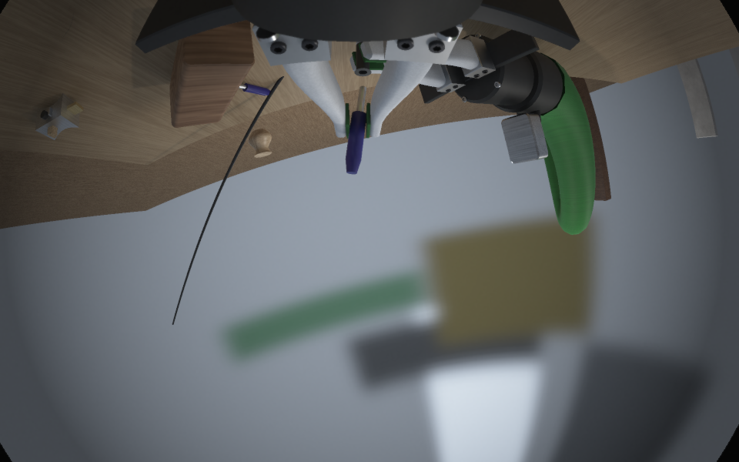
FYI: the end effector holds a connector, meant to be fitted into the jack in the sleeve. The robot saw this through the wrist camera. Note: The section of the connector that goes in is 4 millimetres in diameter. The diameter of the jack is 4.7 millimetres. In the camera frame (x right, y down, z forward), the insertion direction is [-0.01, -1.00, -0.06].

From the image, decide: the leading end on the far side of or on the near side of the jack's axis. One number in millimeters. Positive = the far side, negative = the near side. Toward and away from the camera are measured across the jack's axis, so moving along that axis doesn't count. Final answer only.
7.6

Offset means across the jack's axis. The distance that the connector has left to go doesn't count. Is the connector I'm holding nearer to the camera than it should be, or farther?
It's farther than it should be.

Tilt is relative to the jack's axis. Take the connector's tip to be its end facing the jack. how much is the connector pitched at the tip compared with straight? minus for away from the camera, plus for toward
-6°
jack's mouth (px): [362, 72]
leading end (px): [363, 87]
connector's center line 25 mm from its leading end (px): [357, 125]
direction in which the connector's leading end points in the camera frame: [0.11, -0.99, 0.04]
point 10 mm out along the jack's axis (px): [363, 87]
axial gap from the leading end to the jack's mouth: 5.6 mm
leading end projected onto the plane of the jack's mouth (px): [362, 78]
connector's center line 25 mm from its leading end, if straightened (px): [363, 127]
